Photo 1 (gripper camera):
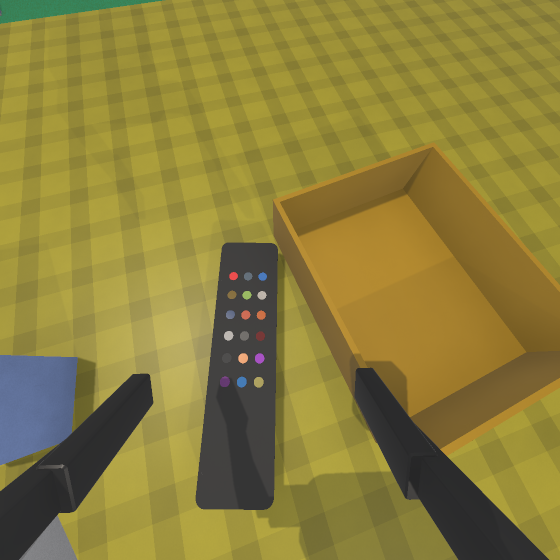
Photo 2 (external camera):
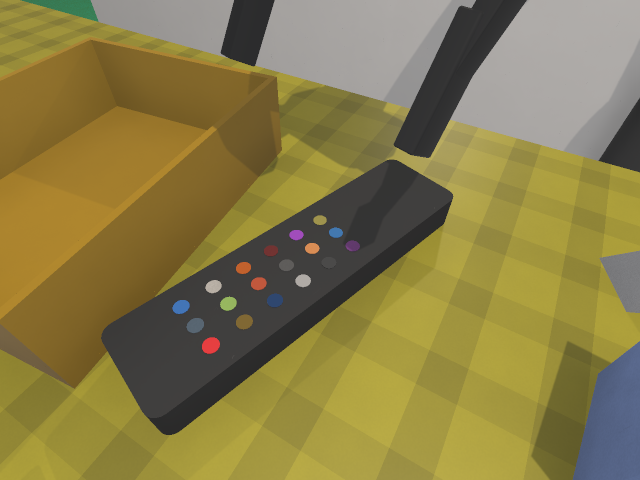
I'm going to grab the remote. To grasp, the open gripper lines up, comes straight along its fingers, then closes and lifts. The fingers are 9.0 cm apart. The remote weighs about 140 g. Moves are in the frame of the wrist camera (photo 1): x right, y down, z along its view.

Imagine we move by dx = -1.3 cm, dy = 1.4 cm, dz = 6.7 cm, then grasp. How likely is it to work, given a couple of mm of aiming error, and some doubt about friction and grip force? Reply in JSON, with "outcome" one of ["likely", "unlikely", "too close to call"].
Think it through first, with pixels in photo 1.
Open fingertips: (185, 365) and (308, 362)
Their height above the table: 1.8 cm
Way in: clear.
The fingers overlap it by 0.5 cm from their tips.
Width at the pads: 4.8 cm
Once gripped, the pads press on it head-on.
Weight: about 140 g
Center of mass: (245, 353)
The pads can hold that.
Answer: {"outcome": "likely"}
